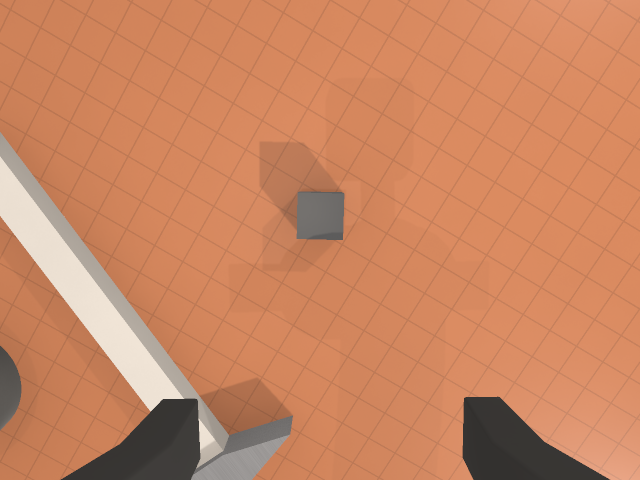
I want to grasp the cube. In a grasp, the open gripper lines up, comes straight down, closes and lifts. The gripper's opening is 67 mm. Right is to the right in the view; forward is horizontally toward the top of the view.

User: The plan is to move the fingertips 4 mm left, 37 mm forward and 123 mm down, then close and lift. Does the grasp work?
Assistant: Yes

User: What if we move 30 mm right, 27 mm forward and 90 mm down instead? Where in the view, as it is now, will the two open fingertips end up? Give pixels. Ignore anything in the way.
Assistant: (321, 265) and (478, 263)

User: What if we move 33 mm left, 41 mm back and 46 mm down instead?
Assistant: (144, 471) and (331, 470)

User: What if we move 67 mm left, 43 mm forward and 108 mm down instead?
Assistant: (112, 223) and (256, 221)

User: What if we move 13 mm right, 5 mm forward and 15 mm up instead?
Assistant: (239, 444) and (542, 442)

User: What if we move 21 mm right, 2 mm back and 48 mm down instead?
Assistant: (293, 365) and (484, 364)

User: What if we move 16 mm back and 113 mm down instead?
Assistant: (260, 343) and (398, 342)
